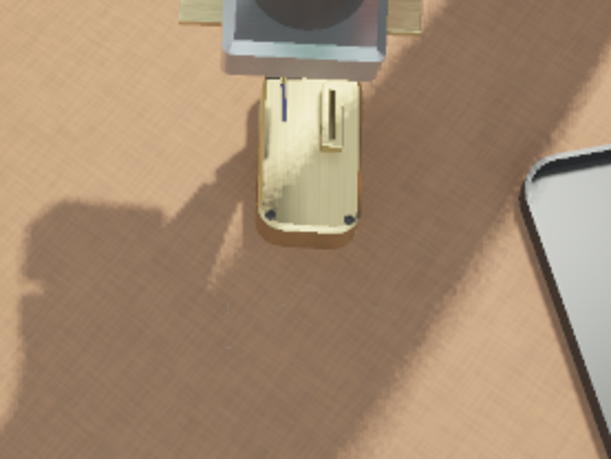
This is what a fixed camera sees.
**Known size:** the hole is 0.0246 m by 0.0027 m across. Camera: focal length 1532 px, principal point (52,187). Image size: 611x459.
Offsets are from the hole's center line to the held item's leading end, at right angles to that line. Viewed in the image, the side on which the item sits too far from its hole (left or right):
Left

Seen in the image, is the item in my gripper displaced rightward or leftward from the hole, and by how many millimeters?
Leftward, 21 mm

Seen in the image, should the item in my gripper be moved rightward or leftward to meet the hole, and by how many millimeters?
Rightward, 21 mm

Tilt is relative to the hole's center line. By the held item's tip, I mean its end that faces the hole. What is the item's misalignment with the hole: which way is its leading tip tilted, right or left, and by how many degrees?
Right, 5 degrees

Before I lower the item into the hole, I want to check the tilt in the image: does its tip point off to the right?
Yes
